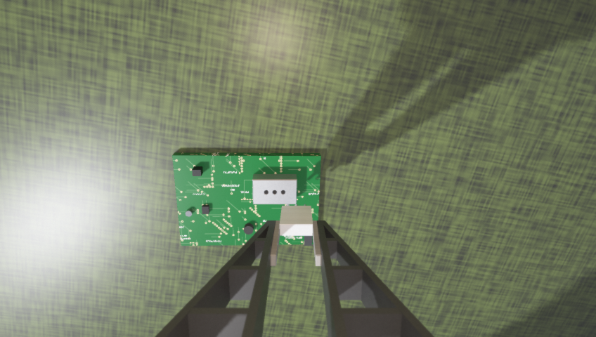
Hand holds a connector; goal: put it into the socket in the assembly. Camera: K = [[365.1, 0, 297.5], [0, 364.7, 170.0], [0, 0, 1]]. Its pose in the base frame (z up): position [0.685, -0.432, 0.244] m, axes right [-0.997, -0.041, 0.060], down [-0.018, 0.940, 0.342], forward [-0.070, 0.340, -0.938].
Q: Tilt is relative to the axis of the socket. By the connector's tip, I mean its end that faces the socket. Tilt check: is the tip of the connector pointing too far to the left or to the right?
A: right

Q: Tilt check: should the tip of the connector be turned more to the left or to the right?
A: left

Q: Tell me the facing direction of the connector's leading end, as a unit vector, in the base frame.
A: [-0.06, 0.11, -0.99]

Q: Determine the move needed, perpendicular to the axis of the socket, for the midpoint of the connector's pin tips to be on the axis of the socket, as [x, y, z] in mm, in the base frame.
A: [12.7, -4.4, 0.0]
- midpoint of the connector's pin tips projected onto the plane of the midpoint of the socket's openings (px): [295, 199]

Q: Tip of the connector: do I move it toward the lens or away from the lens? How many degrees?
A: Toward the lens, 6.7°

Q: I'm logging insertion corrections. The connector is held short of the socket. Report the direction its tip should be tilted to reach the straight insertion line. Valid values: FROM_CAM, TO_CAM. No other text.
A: TO_CAM
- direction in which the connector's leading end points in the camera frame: [0.00, -0.23, 0.97]

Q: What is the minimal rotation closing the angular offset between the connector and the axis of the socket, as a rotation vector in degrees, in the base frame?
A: [-6, -4, 0]
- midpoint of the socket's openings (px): [274, 192]
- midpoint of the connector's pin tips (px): [296, 205]
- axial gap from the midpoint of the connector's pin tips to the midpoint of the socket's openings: 9.1 mm

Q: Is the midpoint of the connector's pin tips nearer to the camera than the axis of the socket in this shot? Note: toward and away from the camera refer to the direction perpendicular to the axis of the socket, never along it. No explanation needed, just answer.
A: no

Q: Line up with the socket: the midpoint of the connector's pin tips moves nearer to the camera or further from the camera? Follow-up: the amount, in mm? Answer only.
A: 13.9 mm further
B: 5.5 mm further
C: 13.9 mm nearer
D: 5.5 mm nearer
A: D
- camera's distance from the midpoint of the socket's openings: 22.0 cm
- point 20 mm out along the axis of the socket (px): [274, 206]
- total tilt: 7.3°
